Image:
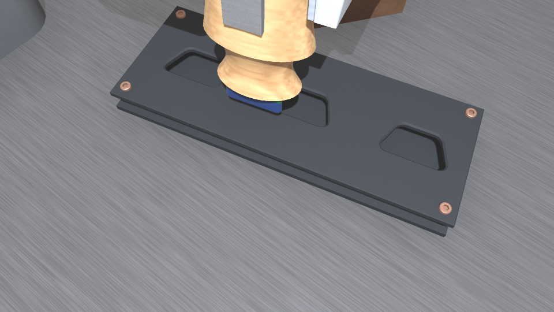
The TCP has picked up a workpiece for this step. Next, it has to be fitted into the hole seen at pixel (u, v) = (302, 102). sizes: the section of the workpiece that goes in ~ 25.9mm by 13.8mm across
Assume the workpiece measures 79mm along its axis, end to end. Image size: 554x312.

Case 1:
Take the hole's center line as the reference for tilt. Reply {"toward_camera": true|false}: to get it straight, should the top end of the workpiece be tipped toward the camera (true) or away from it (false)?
{"toward_camera": true}
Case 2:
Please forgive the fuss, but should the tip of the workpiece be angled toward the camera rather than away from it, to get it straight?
No
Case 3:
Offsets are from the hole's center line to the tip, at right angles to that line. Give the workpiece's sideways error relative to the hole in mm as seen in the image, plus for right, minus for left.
-19.4 mm
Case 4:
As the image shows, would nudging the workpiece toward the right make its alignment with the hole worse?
No
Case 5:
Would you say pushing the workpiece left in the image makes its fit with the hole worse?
Yes
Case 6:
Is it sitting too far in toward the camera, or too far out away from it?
Too far in toward the camera
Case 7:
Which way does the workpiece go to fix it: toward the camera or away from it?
Away from the camera, 2.1 mm.
